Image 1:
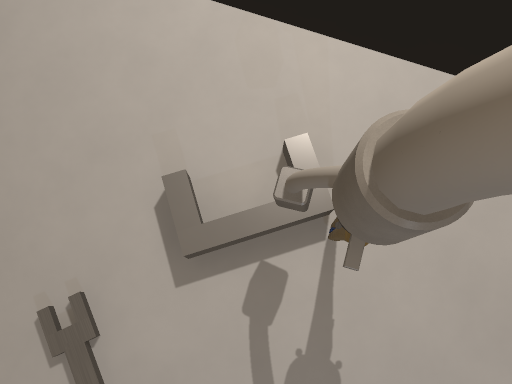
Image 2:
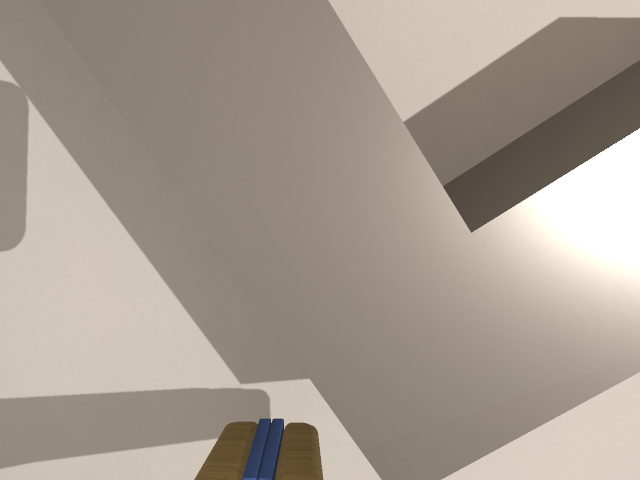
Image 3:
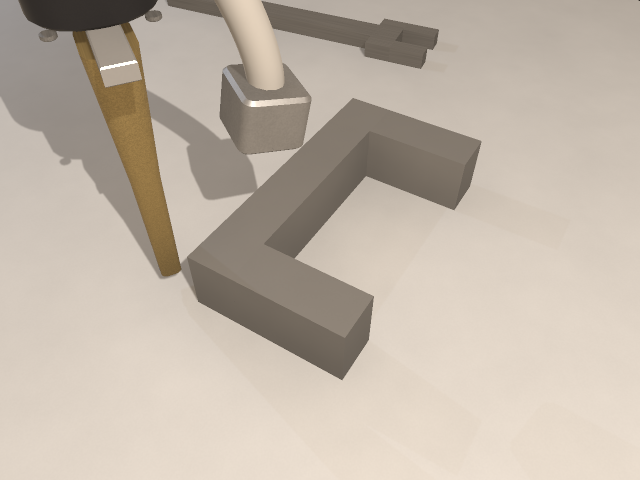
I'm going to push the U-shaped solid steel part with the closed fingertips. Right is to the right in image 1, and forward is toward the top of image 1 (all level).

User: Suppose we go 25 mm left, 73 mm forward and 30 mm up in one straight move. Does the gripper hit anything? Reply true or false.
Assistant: true
